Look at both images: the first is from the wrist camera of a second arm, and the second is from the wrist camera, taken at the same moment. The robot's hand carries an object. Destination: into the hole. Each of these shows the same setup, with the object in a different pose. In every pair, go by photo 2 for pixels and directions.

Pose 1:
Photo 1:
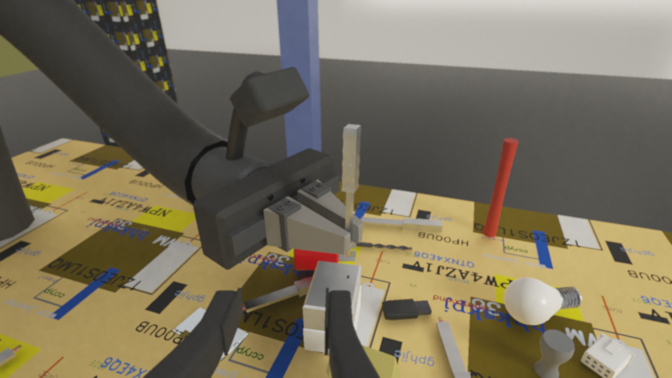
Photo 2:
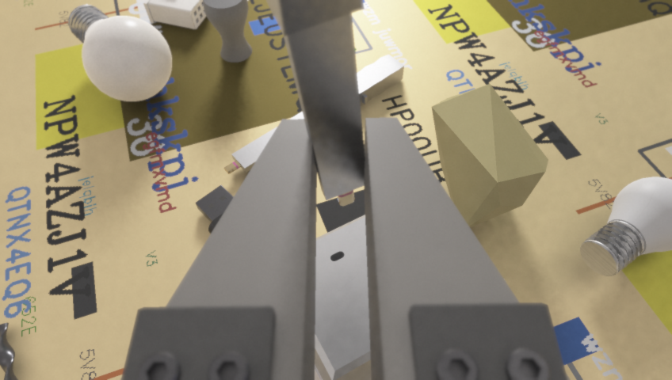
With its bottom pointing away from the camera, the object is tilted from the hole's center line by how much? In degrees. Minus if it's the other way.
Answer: 2.8

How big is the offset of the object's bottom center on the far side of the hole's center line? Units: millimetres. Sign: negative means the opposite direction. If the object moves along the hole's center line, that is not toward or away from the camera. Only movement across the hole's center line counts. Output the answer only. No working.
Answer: 1.5

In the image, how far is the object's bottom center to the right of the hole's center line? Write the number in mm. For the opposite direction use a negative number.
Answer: 2.4
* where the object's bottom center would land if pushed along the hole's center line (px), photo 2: (346, 250)
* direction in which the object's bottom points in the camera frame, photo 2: [0.10, 0.53, 0.84]
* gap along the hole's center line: 23.0 mm

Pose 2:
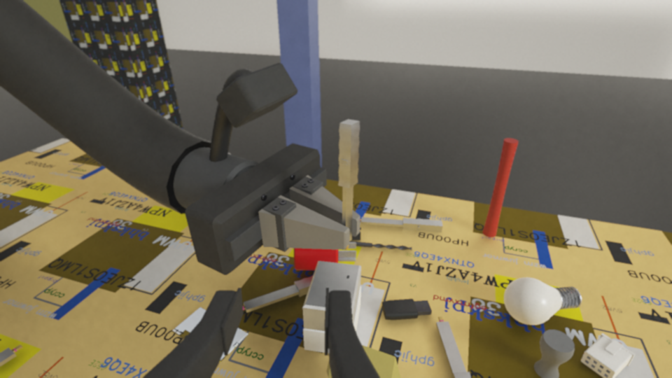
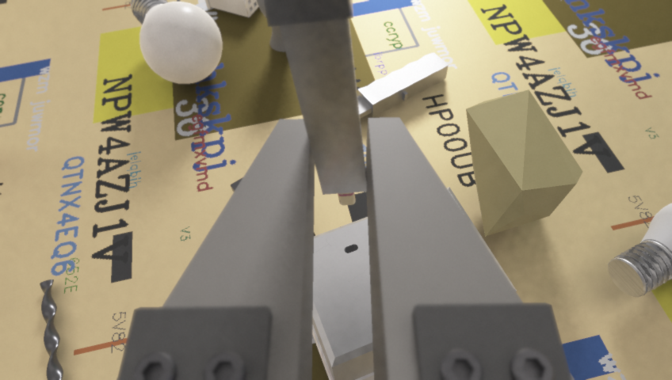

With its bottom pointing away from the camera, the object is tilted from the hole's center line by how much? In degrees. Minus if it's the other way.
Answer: 1.3

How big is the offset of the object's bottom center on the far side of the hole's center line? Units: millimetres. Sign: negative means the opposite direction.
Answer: -1.7

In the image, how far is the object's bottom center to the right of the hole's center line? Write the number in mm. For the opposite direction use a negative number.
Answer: -0.2
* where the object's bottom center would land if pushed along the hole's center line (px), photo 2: (350, 254)
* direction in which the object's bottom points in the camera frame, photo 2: [0.11, 0.54, 0.83]
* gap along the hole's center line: 25.4 mm

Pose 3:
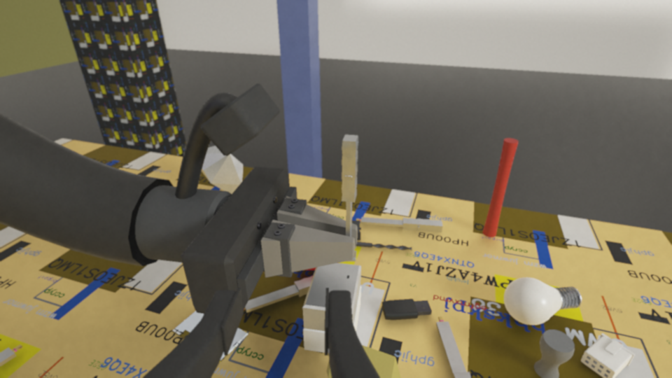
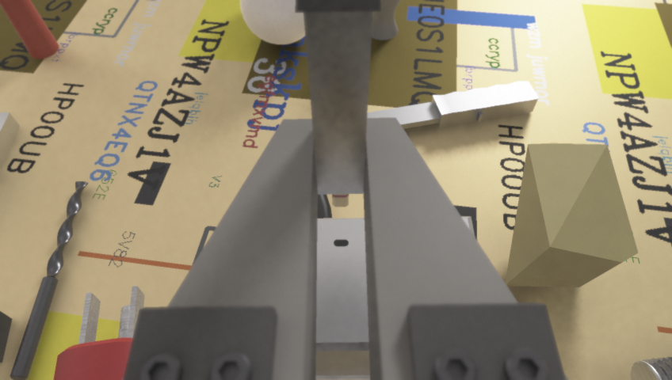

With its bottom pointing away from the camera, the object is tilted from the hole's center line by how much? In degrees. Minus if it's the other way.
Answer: 0.0

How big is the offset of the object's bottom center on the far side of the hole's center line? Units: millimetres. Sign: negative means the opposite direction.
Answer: 0.0

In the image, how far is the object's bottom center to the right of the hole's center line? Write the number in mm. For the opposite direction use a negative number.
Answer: 0.0
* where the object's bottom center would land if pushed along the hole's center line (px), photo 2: (341, 242)
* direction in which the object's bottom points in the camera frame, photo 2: [0.02, 0.58, 0.82]
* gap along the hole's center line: 17.6 mm

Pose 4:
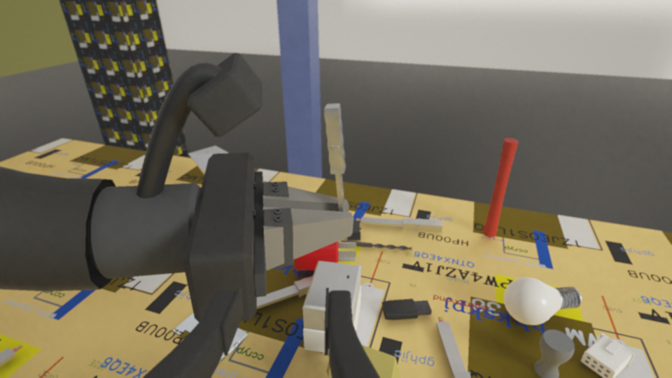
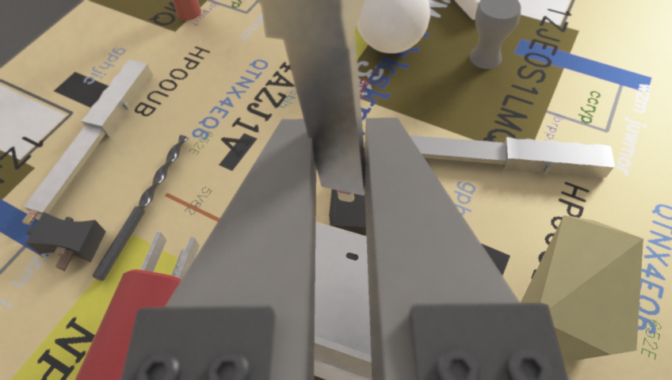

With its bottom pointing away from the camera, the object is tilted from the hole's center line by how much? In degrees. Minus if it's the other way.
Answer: 4.4

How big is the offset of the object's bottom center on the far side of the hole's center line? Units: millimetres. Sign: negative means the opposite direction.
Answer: -2.8

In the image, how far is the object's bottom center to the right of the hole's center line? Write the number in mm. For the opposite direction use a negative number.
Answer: -0.8
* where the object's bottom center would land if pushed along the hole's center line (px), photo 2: (349, 265)
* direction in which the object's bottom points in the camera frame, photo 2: [0.10, 0.47, 0.88]
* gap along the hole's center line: 36.6 mm

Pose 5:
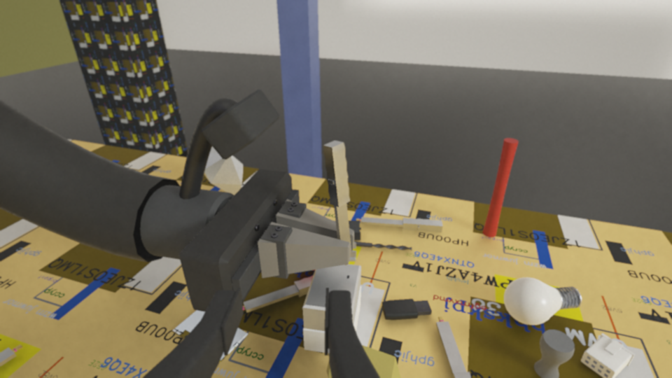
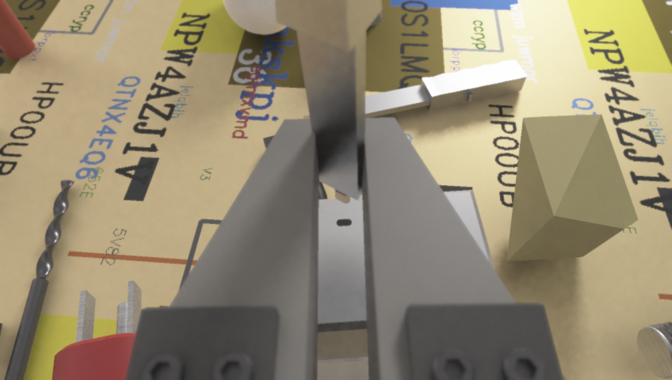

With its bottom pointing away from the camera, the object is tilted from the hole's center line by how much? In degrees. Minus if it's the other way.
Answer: 6.3

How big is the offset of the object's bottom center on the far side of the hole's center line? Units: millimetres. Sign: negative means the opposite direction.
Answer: -1.1

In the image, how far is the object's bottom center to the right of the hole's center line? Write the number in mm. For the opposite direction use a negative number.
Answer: -0.3
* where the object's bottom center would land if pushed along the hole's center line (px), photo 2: (343, 226)
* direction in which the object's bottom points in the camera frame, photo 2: [0.05, 0.48, 0.87]
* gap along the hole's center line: 12.0 mm

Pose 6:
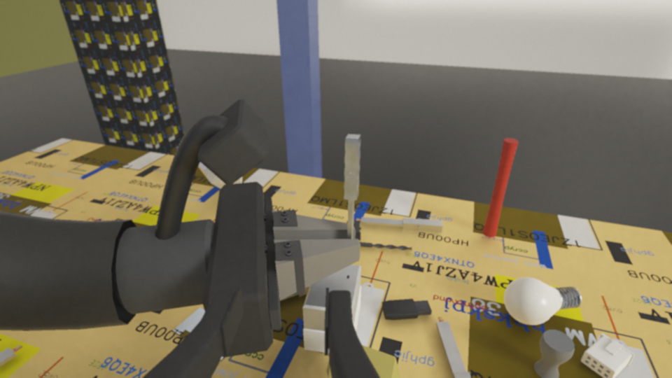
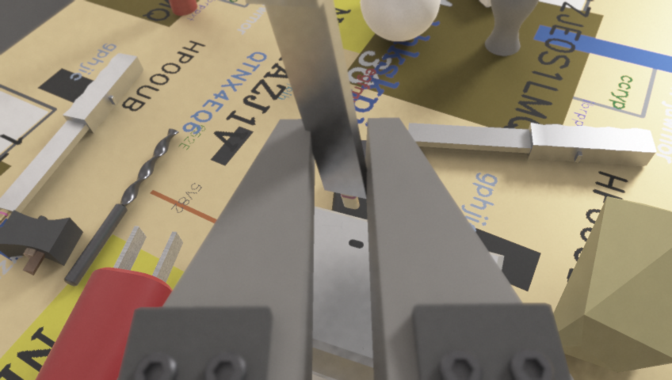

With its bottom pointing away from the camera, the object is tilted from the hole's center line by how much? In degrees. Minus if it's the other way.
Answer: -2.1

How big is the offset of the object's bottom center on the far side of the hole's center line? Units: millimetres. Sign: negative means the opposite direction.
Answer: 1.1

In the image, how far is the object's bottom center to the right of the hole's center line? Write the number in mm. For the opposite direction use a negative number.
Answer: -0.4
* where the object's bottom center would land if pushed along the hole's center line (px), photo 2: (354, 239)
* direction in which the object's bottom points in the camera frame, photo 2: [0.18, 0.61, 0.78]
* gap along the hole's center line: 14.9 mm
